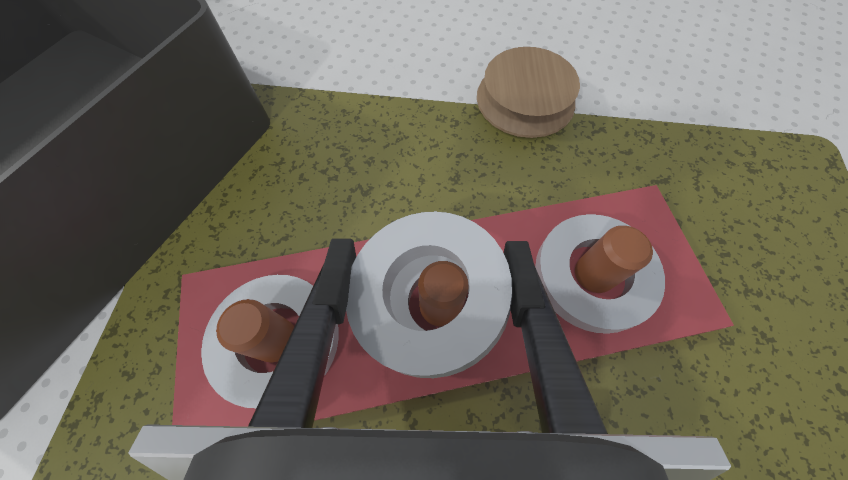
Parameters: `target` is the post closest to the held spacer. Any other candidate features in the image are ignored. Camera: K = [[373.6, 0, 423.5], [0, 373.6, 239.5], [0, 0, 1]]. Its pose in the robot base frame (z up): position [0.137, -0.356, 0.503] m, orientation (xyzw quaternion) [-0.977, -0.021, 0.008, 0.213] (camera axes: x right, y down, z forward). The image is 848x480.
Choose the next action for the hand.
Swing the held spacer's top 11° right, pivoting on its leading end. Shift the held spacer 4.2 mm right and 6.8 mm away from the camera. Then guide it straight on.
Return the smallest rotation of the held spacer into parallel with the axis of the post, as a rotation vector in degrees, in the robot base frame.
[0, 11, 0]
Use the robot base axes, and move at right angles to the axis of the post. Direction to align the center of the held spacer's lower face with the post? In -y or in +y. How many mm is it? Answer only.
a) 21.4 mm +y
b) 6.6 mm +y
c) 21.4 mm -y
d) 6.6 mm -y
b
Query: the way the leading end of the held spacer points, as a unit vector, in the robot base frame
[0.20, 0.00, -0.98]
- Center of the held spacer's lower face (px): (430, 294)
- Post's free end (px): (443, 282)
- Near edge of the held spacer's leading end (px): (422, 377)
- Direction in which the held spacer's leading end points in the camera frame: [0.21, 0.42, 0.88]
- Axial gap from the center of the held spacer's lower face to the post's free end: 7.4 mm
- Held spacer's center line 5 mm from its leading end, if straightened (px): (430, 289)
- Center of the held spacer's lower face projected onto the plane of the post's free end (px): (430, 300)
